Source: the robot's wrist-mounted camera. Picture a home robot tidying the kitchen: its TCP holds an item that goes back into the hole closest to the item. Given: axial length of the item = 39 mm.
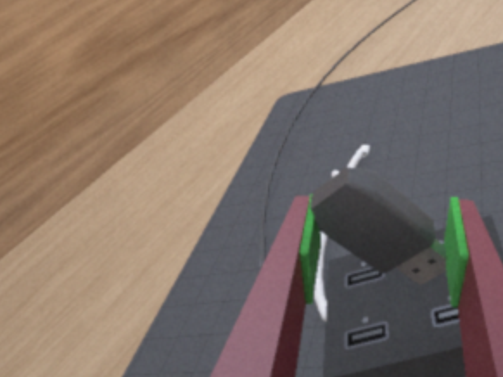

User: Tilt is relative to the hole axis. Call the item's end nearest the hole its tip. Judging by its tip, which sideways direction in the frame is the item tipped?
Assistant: Right
